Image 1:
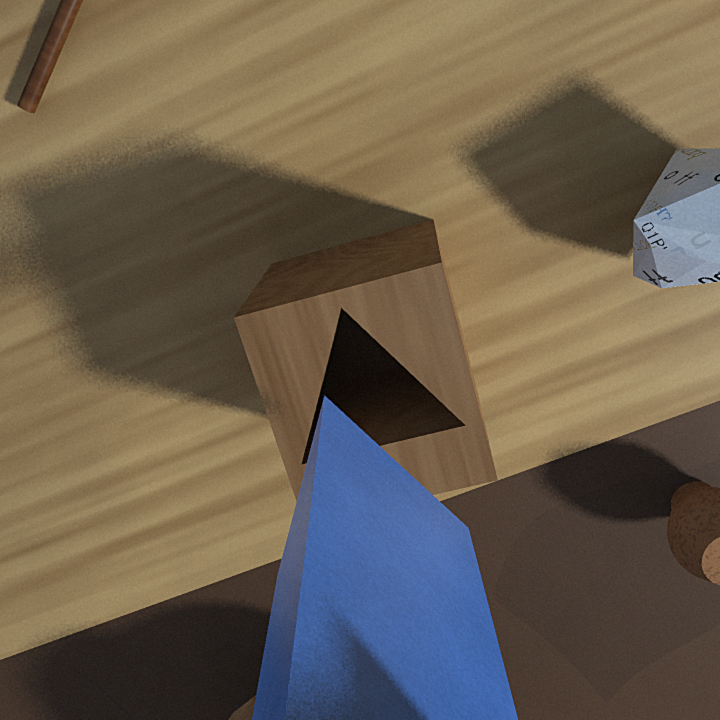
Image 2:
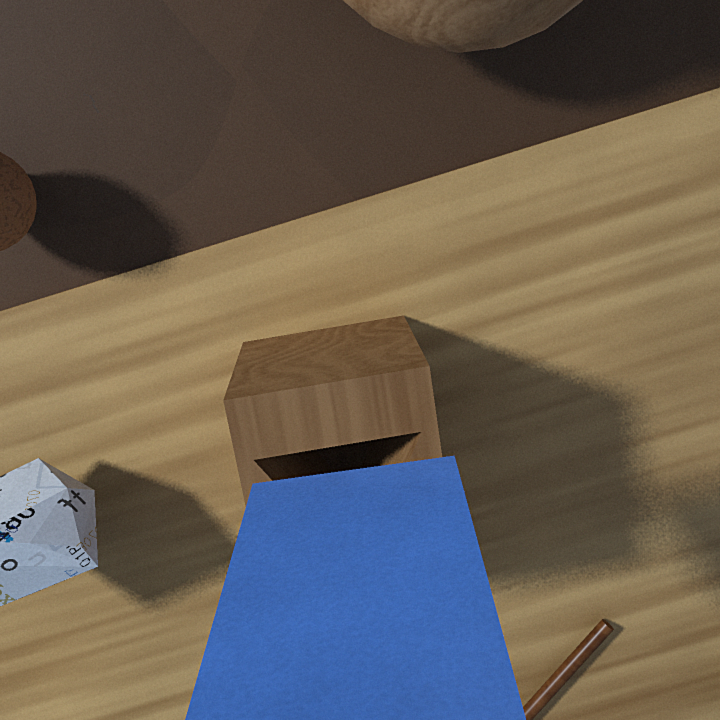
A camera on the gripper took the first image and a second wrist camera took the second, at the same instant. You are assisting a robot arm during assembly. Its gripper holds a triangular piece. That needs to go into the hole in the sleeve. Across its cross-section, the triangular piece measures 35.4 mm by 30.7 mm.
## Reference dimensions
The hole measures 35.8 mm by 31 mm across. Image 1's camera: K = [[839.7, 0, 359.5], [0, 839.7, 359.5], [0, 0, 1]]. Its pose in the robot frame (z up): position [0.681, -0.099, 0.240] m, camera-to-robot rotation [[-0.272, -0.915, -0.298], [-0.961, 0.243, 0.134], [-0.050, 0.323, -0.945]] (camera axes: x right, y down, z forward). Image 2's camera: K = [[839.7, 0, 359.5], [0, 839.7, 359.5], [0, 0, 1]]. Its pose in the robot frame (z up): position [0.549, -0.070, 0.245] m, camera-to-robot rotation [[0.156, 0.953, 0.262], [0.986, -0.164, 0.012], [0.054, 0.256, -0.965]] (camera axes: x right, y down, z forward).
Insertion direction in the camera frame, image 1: [0.05, -0.32, 0.95]
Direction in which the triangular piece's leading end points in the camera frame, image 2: [0.00, -0.29, 0.96]
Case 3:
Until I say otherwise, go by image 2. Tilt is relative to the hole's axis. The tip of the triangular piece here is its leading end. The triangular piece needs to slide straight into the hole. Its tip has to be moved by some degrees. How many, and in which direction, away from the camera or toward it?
2 degrees, away from the camera.
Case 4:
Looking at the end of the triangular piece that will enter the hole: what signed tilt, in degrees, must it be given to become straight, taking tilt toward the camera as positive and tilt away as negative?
-2°
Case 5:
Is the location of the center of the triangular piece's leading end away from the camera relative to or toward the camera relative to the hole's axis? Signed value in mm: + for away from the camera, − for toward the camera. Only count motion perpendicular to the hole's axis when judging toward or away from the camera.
-6.8
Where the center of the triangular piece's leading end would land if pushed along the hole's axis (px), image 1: [364, 433]
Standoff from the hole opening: 28.6 mm
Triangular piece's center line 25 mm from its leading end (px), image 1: [356, 573]
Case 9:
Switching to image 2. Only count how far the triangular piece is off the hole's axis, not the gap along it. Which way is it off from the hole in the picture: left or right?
Right
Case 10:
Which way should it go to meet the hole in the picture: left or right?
Left
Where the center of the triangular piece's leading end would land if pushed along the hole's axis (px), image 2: [354, 459]
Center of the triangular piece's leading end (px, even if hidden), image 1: [356, 498]
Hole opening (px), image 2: [345, 490]
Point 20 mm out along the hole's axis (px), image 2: [349, 533]
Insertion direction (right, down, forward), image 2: [-0.05, -0.26, 0.97]
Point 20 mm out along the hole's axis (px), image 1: [364, 441]
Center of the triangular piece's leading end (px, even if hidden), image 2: [361, 519]
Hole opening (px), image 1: [369, 401]
